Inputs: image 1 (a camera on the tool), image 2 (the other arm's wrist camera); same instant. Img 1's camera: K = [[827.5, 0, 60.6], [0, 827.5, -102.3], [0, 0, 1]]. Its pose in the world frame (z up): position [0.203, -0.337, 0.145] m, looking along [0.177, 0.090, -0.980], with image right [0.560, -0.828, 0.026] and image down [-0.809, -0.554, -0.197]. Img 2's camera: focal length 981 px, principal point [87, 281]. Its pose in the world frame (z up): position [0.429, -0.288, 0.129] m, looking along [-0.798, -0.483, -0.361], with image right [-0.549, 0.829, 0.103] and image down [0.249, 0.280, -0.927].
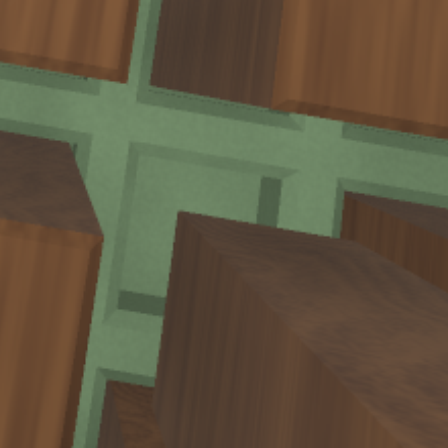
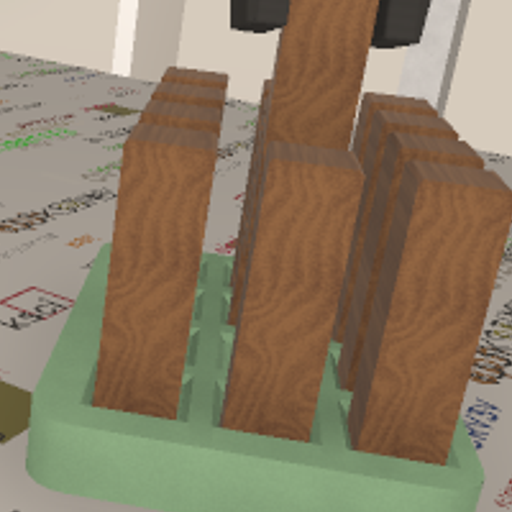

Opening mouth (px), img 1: [203, 245]
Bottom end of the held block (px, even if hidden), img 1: [253, 319]
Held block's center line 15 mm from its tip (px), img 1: [294, 367]
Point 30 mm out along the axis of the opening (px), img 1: [256, 305]
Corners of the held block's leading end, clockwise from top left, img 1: [183, 218], [343, 246], [326, 423], [160, 394]
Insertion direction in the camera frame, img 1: [-0.03, 0.20, 0.98]
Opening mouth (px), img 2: [264, 357]
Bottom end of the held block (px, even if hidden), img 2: [282, 255]
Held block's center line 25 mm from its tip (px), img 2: [299, 163]
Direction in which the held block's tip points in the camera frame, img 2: [-0.10, 0.93, 0.36]
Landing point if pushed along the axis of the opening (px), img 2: [263, 354]
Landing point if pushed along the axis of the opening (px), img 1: [202, 258]

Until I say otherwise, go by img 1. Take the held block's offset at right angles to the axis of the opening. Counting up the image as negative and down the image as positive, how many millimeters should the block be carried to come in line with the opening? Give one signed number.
-1.7 mm

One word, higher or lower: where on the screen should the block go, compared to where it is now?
higher

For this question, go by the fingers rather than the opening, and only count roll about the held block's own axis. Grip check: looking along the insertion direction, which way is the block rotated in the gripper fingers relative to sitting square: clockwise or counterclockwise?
Clockwise
